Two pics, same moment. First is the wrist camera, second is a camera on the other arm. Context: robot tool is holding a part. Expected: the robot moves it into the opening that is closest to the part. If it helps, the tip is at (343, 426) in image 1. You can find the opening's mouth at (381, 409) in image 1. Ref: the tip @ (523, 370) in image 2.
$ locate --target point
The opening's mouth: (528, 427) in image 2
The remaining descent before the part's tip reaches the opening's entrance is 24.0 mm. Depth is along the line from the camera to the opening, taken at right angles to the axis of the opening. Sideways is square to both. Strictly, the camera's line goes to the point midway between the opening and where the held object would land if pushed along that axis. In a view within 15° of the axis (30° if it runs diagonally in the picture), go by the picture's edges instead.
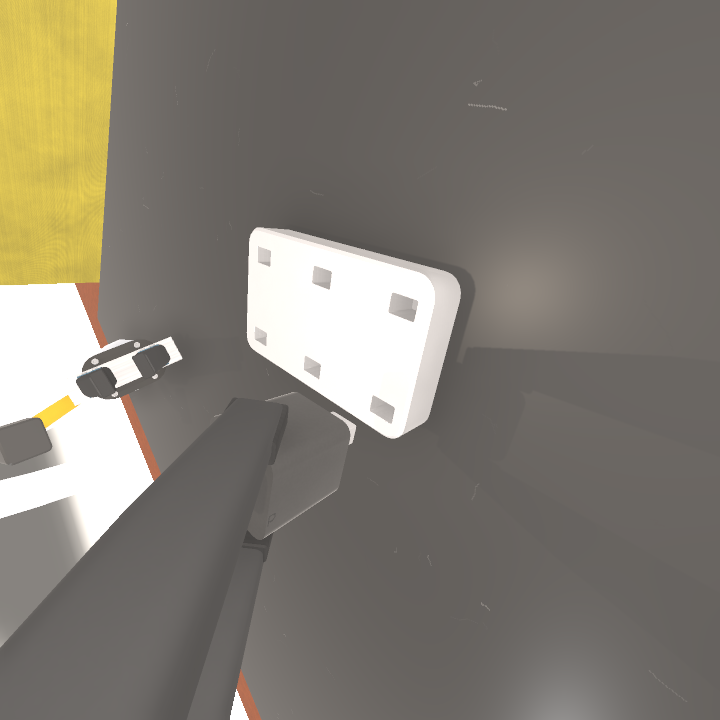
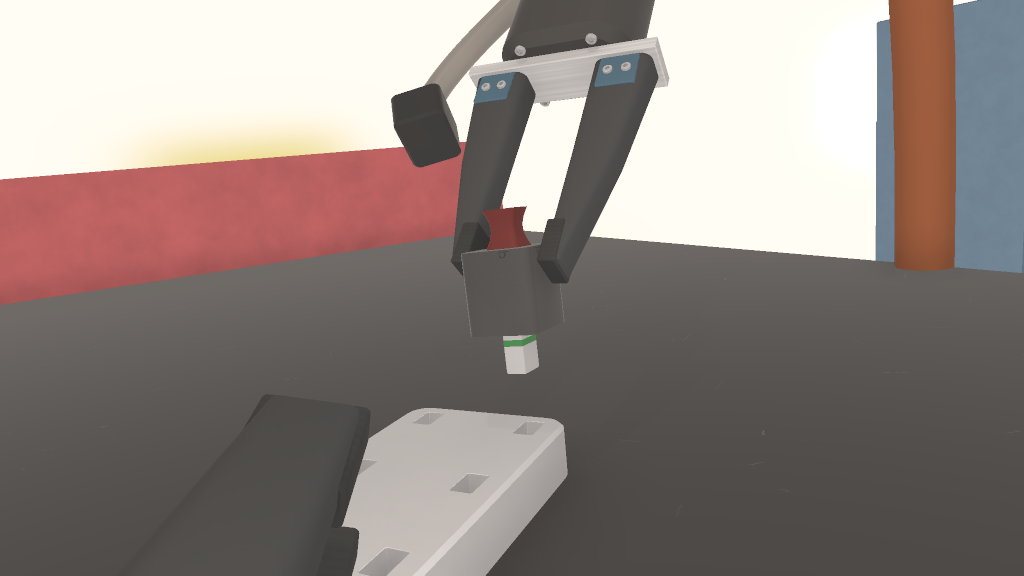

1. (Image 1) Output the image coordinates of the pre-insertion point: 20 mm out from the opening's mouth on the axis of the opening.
(350, 423)
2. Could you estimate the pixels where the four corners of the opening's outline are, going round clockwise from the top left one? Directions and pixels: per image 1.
(372, 394), (394, 407), (391, 424), (369, 410)
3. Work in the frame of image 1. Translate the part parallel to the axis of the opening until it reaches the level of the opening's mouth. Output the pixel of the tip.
(381, 409)
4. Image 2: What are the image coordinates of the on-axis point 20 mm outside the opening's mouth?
(524, 379)
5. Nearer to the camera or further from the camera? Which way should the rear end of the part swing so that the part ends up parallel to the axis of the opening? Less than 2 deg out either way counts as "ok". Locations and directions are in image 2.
nearer
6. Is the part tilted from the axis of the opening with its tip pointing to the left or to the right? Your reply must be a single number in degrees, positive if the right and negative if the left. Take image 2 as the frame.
1
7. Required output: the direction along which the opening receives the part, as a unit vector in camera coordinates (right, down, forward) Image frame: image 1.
[0.68, -0.20, 0.70]
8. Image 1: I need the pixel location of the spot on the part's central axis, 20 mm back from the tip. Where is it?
(306, 443)
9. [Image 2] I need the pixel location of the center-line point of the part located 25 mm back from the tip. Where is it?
(516, 307)
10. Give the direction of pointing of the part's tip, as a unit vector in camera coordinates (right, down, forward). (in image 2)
[0.12, 0.99, 0.09]
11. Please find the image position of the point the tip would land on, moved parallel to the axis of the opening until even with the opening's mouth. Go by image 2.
(528, 427)
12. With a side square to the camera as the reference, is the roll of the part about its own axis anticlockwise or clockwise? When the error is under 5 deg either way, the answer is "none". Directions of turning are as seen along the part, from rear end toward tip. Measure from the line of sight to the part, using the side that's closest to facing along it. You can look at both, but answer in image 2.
clockwise
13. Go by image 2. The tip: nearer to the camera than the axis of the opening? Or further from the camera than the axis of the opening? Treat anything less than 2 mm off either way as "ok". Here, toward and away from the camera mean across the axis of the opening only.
ok
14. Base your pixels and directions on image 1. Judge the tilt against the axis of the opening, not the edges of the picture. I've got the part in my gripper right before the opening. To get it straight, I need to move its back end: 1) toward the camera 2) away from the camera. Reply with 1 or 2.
2
